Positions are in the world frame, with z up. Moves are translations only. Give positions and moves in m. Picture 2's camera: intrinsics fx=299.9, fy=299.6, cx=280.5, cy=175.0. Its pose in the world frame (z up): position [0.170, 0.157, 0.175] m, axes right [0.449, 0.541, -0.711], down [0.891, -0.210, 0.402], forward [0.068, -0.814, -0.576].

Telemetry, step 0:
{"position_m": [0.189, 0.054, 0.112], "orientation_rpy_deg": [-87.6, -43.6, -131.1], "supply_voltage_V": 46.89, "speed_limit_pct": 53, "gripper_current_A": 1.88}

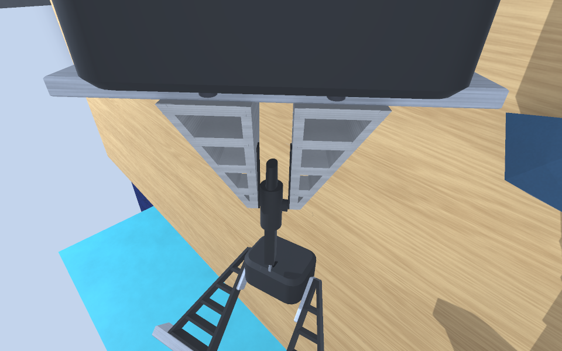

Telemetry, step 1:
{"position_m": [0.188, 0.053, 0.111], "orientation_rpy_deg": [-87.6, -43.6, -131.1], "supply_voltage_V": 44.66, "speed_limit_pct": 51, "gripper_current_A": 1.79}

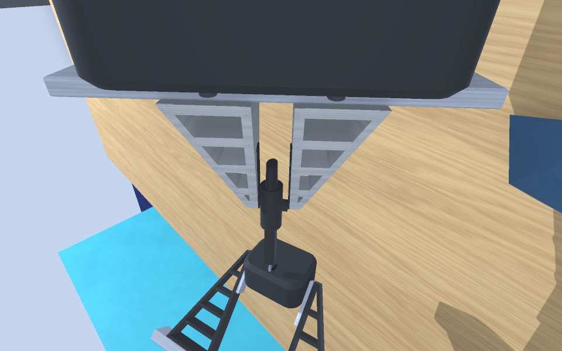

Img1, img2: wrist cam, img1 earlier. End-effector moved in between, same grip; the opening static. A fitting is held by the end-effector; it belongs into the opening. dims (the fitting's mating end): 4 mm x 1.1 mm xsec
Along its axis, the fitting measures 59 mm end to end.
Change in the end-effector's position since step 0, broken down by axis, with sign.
[-0.001, -0.001, -0.001]
